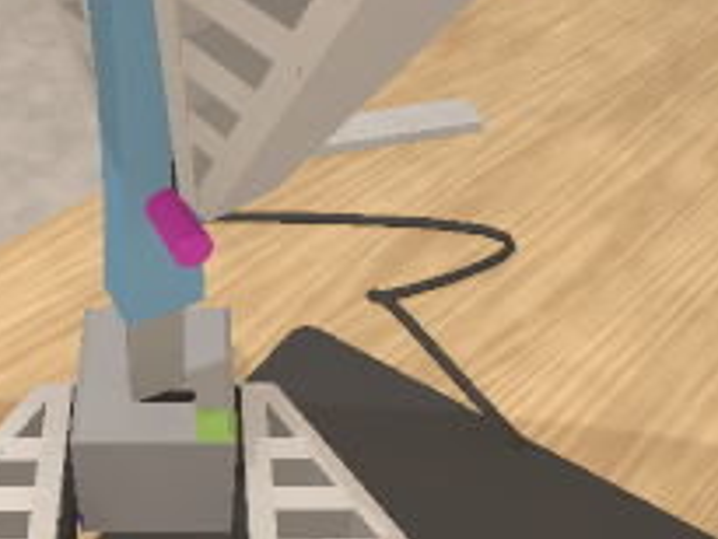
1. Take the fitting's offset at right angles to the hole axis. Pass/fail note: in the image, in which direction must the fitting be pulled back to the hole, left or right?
Right
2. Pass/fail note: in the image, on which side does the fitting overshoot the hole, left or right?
Left
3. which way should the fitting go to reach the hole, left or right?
right
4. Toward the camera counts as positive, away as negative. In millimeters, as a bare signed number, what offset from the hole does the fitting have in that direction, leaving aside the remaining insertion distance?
-0.8
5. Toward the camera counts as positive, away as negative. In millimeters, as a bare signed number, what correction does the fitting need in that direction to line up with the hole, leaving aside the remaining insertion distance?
0.8
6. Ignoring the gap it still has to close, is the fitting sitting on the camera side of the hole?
No
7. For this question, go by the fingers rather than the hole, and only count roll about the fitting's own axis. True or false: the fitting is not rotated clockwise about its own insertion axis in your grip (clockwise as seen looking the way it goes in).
False
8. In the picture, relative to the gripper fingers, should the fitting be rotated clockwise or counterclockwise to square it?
It should be rotated counterclockwise.
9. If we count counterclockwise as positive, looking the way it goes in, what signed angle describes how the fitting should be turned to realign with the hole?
-24°
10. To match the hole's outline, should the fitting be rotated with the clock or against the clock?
with
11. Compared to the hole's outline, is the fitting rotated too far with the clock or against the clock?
against
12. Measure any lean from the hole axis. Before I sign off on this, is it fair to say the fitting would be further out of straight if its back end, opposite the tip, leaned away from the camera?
No
